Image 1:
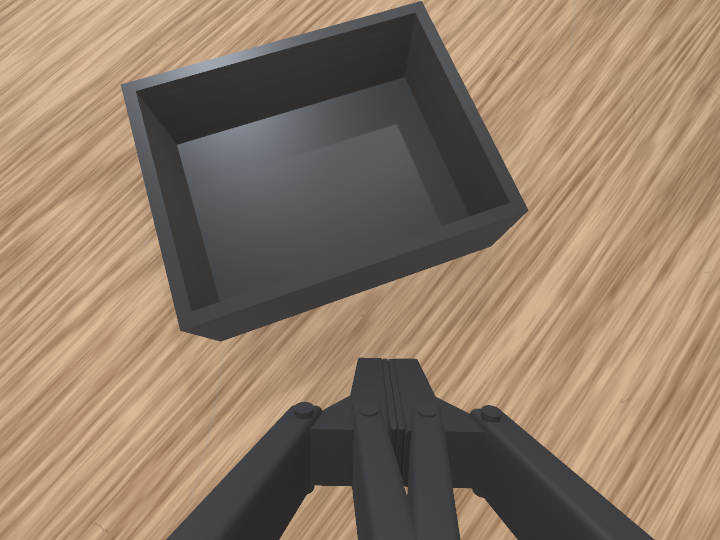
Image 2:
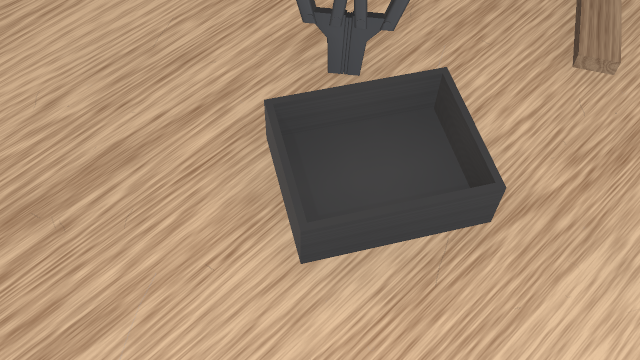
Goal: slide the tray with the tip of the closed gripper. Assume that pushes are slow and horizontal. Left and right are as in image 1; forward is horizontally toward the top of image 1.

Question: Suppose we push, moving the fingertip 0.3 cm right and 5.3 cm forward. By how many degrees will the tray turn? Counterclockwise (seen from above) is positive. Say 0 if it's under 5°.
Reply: 16

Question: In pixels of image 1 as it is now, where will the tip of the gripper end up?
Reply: [393, 222]

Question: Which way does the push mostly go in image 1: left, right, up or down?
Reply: up

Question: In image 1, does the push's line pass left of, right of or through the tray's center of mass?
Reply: Right of it

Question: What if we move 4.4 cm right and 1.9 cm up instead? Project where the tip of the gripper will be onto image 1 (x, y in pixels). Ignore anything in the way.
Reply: [553, 381]
